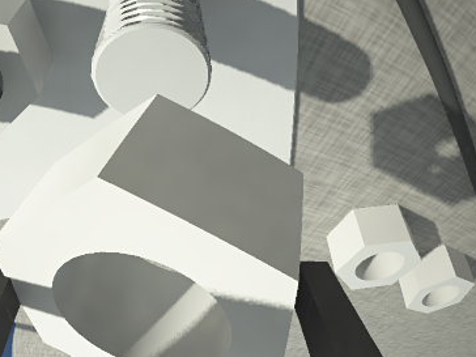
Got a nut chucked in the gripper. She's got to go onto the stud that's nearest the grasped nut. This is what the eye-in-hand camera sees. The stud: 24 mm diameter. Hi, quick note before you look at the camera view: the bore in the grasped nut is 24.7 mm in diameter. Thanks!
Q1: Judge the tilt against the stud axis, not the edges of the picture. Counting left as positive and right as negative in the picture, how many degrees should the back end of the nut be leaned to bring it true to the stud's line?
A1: -16°
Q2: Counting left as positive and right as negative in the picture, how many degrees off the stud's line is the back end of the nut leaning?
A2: 16°
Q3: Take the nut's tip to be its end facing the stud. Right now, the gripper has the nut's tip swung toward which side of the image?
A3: Right
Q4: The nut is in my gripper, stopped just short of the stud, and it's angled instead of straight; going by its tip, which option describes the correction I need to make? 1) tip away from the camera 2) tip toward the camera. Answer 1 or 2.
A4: 2
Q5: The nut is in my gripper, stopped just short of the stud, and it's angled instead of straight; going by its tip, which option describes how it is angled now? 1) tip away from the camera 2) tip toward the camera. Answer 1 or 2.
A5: 1
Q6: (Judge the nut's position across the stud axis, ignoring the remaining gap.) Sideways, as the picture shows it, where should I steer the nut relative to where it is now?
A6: Further left
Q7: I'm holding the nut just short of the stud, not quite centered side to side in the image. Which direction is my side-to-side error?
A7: Rightward.
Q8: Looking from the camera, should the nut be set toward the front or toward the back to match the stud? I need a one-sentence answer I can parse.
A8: It should be set toward the front.
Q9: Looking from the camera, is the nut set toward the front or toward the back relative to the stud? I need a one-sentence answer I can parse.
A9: It is set toward the back.
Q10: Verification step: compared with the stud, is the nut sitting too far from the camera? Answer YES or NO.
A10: YES
